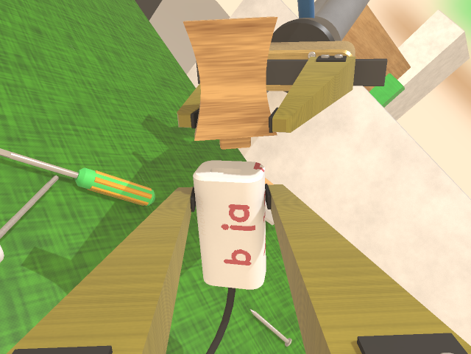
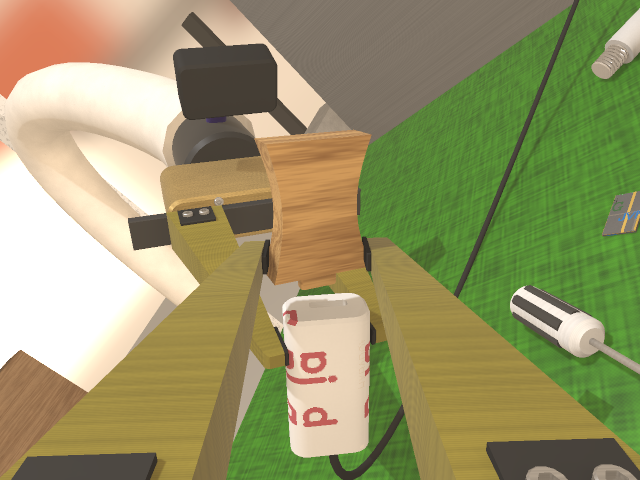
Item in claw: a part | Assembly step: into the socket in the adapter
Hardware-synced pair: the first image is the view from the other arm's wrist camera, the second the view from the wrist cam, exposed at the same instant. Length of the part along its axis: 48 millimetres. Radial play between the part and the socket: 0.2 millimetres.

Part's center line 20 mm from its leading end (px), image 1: (233, 98)
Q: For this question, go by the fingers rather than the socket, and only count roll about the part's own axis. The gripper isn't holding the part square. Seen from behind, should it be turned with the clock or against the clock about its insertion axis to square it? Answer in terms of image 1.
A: It should be turned with the clock.
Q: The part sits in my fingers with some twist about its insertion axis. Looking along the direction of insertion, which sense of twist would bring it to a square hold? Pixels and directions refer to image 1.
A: Clockwise
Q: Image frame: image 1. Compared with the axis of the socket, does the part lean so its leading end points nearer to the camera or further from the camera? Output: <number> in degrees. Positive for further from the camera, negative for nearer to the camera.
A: 0
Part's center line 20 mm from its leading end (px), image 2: (315, 227)
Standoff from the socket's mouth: 9 mm
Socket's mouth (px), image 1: (225, 170)
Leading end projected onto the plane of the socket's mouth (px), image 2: (318, 309)
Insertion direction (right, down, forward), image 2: [0.02, 0.94, 0.35]
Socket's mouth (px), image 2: (328, 303)
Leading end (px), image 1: (235, 146)
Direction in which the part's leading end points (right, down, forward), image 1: [0.04, 0.91, 0.42]
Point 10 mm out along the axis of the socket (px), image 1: (224, 147)
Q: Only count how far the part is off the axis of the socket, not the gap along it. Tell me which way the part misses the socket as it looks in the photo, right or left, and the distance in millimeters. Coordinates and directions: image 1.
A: Right, 5 millimeters
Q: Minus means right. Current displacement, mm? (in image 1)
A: -5 mm
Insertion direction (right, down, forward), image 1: [0.04, 0.91, 0.42]
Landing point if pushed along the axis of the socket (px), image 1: (236, 167)
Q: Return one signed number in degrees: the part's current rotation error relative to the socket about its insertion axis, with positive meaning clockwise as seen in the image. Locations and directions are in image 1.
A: -16
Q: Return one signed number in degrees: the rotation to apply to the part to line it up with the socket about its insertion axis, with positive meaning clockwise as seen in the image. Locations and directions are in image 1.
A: 16
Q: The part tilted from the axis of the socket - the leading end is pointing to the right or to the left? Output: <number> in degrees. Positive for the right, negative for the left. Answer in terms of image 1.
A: 0
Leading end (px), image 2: (317, 284)
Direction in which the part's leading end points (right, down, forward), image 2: [0.02, 0.94, 0.35]
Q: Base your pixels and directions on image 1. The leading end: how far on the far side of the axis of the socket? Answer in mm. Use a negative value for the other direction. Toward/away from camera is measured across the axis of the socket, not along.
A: 3
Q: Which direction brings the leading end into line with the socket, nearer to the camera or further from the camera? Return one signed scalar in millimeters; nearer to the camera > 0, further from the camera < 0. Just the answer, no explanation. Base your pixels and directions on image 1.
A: 3
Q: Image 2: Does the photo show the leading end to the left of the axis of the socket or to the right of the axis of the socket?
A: Left
